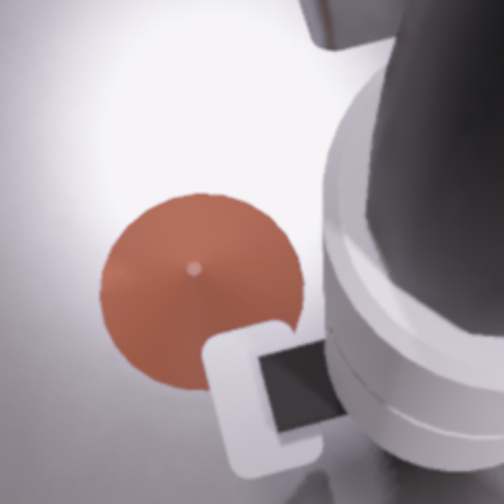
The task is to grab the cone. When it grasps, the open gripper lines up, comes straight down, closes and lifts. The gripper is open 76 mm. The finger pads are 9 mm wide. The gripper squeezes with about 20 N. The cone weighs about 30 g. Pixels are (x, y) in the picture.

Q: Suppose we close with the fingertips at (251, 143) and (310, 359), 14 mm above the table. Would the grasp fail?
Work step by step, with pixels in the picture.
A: Way in: clear.
Between the pads: nothing. They close 6 mm short of it.
Answer: Yes
